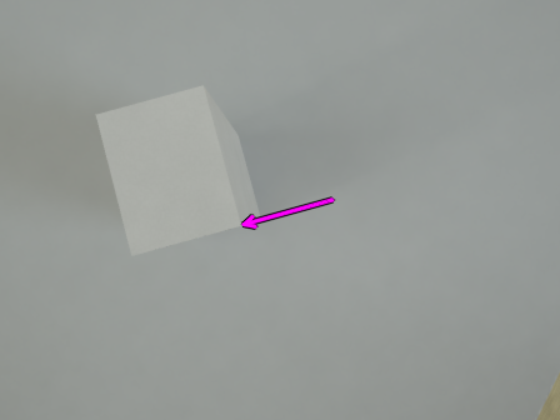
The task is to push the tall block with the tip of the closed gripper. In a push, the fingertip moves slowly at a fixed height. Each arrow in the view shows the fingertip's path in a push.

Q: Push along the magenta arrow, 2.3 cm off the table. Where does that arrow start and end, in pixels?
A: From [332, 199] to [244, 224]

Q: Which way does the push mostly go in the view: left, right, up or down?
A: left

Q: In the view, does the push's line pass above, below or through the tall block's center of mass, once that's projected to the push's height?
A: Below it

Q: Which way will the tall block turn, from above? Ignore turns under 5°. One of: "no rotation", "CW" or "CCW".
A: CW
